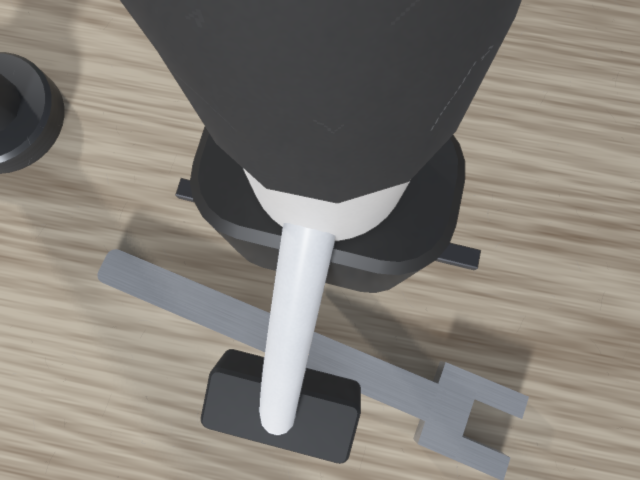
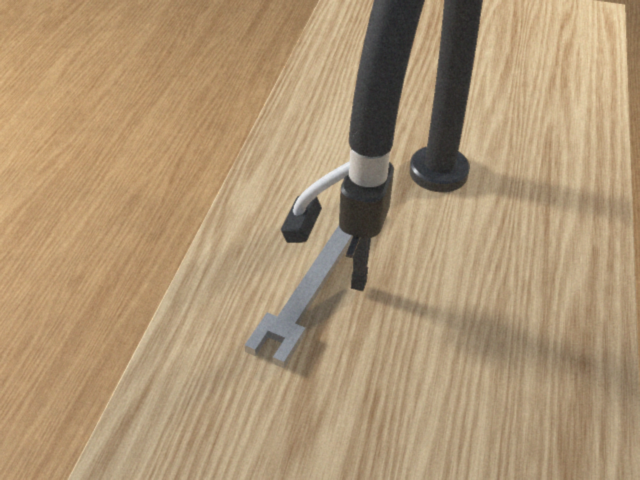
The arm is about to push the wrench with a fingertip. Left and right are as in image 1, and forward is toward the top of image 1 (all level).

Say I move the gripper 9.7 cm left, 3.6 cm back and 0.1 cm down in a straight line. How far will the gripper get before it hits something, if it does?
About 5.1 cm
